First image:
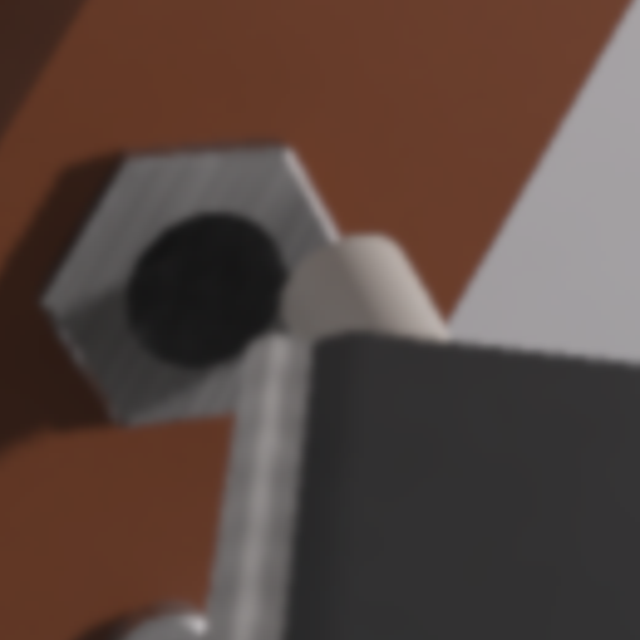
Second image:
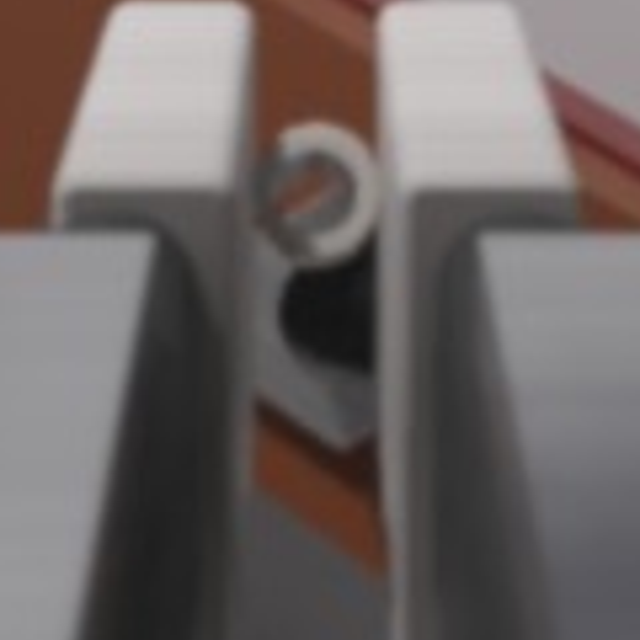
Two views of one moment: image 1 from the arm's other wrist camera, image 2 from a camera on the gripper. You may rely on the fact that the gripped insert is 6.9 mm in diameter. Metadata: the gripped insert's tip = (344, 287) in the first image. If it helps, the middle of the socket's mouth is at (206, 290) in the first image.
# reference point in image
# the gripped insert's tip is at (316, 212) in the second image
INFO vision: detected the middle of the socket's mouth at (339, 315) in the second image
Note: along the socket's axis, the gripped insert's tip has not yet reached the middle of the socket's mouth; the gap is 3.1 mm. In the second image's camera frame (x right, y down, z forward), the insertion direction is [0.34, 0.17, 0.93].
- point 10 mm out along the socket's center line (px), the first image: (261, 364)
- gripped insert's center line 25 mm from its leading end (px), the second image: (316, 193)
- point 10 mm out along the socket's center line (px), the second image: (285, 324)
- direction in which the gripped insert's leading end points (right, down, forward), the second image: [0.00, 0.23, 0.97]
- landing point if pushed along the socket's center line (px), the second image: (332, 212)
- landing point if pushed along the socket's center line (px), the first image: (325, 266)

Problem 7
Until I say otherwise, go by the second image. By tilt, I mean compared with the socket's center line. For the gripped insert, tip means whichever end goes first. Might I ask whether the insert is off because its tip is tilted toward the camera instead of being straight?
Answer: No

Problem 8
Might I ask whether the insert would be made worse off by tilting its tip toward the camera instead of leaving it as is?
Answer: No

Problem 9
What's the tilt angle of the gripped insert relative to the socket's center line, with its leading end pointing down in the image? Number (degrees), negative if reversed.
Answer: 1

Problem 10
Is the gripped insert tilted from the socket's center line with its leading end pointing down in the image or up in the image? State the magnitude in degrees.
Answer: down, 1 deg

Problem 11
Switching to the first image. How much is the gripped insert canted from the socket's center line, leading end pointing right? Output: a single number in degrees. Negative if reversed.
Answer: -2
